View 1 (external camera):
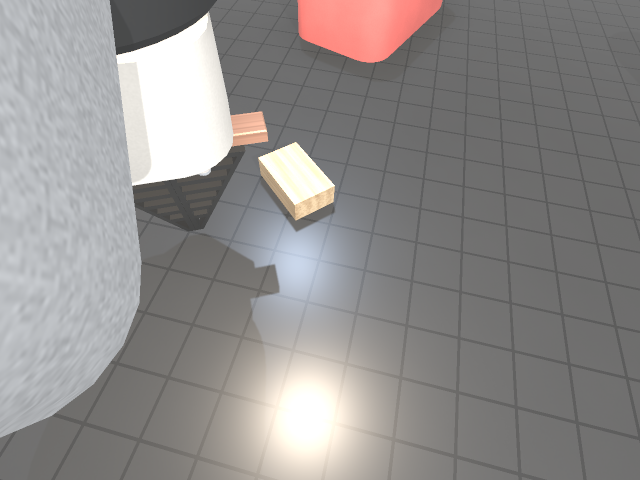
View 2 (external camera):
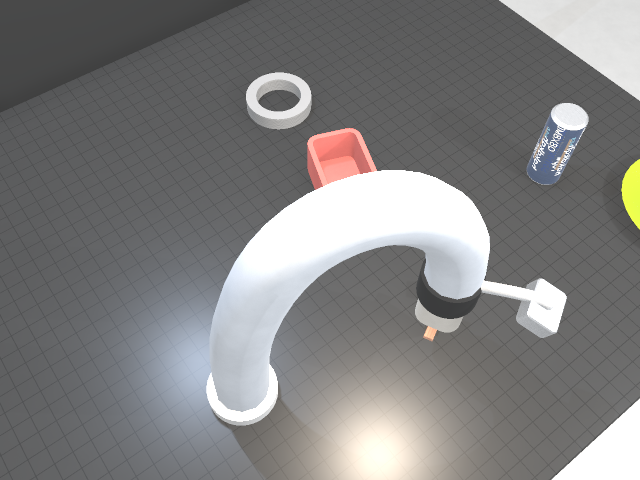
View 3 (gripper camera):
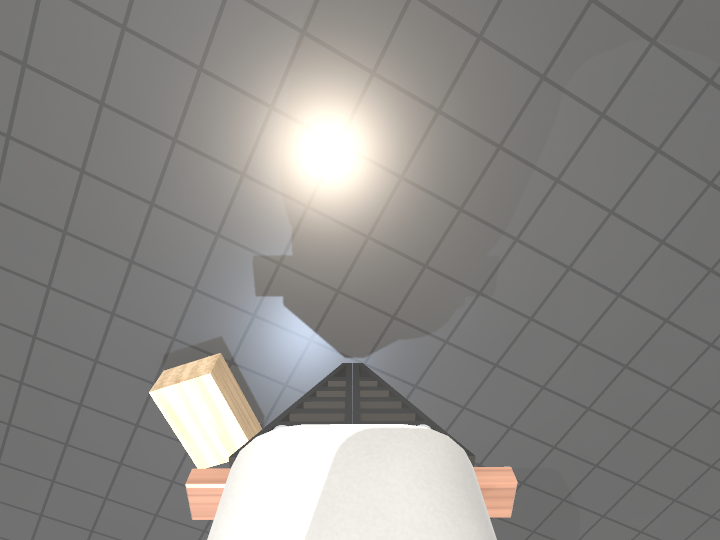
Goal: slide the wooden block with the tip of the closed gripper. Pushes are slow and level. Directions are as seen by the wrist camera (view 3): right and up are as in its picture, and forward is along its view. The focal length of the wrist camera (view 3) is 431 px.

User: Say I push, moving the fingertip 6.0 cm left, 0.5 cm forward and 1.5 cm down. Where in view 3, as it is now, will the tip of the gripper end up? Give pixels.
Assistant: (204, 401)

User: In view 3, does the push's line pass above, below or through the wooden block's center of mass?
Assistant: Above it

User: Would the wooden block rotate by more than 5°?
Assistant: Yes.

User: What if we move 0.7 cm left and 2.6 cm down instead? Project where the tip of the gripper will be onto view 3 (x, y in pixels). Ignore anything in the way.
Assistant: (335, 435)

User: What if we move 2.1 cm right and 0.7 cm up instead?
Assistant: (406, 350)
